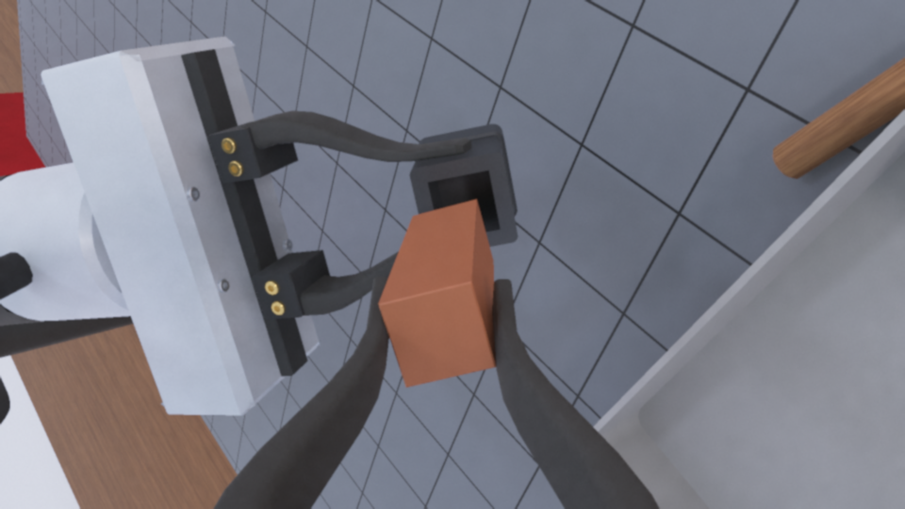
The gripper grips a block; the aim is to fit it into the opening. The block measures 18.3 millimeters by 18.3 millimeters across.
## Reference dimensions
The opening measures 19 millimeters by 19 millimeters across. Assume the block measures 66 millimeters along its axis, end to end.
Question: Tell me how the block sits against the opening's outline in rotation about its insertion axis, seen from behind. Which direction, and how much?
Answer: Counterclockwise, 4 degrees

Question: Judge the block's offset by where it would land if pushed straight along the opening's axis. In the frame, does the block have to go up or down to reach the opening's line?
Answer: It has to go up in the frame.

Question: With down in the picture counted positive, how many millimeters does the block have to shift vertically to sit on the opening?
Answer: -3.5 mm

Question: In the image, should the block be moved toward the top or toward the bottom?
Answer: Top

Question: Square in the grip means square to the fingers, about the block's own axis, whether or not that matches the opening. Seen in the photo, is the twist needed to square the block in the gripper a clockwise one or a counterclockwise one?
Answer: It's a clockwise twist.

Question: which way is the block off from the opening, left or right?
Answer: left

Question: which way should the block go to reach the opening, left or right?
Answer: right
